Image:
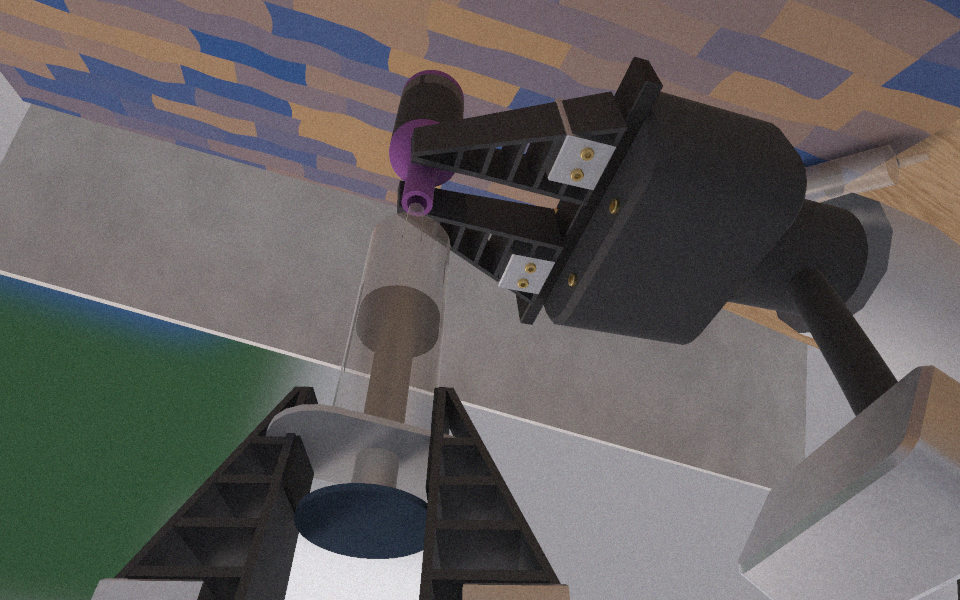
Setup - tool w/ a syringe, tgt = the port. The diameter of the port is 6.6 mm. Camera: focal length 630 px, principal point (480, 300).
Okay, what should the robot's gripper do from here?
It's lined up and straight, so slide it straight in.
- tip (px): (416, 208)
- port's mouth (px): (417, 203)
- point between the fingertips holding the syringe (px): (377, 407)
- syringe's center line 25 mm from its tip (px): (408, 259)
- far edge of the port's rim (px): (415, 212)
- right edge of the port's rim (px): (427, 205)
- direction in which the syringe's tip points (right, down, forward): [0.02, -0.69, 0.72]
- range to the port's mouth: 20.5 cm
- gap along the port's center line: 2.8 mm
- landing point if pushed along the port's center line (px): (417, 203)
